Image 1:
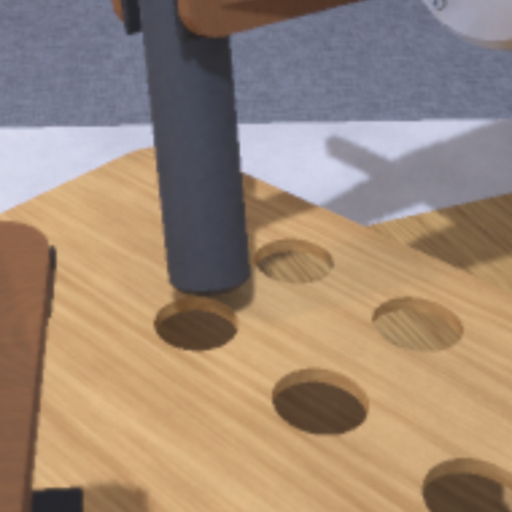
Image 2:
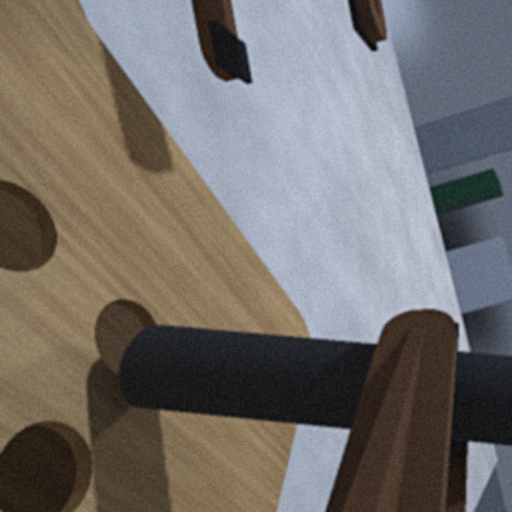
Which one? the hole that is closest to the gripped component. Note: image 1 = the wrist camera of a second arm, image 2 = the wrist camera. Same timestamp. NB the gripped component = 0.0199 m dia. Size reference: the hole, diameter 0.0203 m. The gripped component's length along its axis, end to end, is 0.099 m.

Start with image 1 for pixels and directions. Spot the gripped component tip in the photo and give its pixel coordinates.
x=210, y=285

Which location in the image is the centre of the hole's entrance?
x=196, y=323

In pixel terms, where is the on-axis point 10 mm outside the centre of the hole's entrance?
x=196, y=289

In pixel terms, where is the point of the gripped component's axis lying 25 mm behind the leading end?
x=200, y=185

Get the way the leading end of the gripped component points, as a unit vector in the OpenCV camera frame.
[0.12, 0.97, 0.19]

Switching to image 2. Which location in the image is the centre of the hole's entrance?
x=130, y=338

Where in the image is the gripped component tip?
x=143, y=364

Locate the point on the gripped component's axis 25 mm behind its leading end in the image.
x=241, y=374

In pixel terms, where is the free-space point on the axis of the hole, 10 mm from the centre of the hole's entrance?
x=164, y=328

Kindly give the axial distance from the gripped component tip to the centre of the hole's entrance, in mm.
5.4

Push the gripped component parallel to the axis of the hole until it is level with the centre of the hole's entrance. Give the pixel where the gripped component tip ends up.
x=123, y=370

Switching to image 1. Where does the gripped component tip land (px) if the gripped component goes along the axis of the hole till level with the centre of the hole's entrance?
x=210, y=303

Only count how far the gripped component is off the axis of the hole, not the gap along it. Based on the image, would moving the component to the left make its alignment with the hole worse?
No

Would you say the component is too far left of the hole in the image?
No

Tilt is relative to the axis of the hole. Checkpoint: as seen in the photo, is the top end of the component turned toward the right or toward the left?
left

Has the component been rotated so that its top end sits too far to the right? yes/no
no

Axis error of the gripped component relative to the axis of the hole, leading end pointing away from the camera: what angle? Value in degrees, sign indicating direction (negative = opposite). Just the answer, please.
-19.3

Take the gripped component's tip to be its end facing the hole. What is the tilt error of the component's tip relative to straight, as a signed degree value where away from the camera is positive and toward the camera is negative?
-19.3°

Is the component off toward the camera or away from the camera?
away from the camera

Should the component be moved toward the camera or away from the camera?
toward the camera

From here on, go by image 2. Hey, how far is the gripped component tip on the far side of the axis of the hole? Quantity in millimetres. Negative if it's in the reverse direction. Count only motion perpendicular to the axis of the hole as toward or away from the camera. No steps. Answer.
-4.5

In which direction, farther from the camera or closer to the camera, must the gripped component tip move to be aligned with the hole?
farther
